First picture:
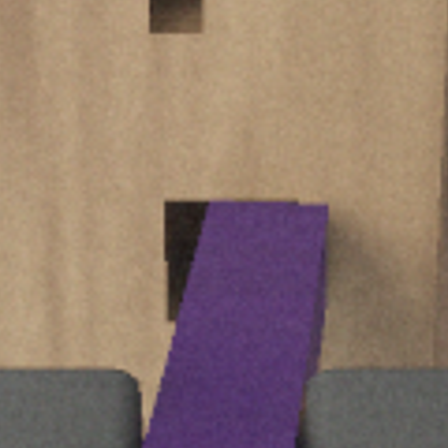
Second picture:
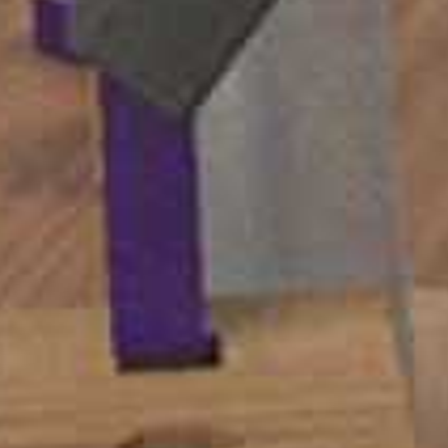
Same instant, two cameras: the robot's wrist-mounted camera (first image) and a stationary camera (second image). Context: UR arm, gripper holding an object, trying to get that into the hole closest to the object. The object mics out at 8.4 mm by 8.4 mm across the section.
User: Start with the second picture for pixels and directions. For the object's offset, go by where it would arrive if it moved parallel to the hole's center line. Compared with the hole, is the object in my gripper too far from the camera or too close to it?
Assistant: It's too far from the camera.

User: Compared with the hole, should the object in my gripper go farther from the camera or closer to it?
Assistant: It should go closer to the camera.

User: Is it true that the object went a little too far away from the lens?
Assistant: Yes

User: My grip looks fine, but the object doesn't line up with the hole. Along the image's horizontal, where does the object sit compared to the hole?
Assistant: To the left of it.

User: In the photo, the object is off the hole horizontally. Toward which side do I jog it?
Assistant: The right side

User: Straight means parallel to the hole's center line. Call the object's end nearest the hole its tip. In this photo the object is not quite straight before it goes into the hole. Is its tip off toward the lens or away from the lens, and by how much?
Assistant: Away from the lens, 5°

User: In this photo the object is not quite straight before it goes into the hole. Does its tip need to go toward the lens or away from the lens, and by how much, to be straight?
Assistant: Toward the lens, 5°

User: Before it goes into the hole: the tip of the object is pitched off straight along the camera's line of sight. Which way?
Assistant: Away from the lens
